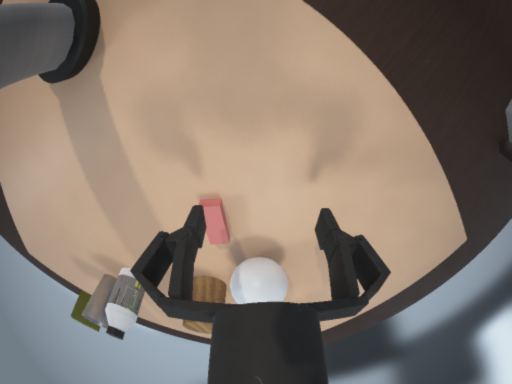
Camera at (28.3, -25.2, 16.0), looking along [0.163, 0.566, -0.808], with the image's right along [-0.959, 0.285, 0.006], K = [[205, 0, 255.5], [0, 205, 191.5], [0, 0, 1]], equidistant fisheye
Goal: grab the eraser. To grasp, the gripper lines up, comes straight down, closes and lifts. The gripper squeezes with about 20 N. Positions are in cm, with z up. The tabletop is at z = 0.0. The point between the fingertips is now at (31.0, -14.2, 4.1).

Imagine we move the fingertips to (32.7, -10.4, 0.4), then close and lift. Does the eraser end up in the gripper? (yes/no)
no
